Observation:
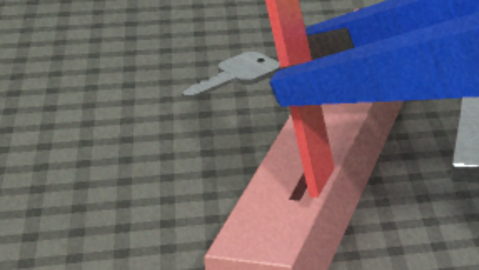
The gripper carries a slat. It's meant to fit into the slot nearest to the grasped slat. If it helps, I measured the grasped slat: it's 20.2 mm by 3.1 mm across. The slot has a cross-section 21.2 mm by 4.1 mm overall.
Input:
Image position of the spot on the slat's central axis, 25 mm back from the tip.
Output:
x=308, y=117
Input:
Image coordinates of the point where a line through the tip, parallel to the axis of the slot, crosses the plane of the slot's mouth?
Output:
x=323, y=205
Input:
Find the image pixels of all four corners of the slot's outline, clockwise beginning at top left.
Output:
x=305, y=167, x=316, y=169, x=299, y=201, x=288, y=199
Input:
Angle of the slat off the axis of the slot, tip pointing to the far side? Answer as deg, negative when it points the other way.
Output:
-6
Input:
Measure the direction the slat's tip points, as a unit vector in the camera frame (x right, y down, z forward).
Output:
[0.13, 0.91, 0.38]
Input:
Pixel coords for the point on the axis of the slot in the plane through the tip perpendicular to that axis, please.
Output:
x=302, y=162
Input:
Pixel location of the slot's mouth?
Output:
x=302, y=184
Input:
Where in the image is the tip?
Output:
x=322, y=183
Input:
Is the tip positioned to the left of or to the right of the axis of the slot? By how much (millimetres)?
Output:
6.7 mm right
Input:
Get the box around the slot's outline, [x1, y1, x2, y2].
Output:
[288, 167, 316, 201]
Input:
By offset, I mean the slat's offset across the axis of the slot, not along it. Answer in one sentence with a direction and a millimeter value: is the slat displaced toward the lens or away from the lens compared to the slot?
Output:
It is displaced 14.2 mm toward the lens.
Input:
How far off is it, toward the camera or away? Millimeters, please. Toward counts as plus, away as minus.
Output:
+14.2 mm
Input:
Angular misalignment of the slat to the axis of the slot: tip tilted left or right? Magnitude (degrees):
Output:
10 deg right
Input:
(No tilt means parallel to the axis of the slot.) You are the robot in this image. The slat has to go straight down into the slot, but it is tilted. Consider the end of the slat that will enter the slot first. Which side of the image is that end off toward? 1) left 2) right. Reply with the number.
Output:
2
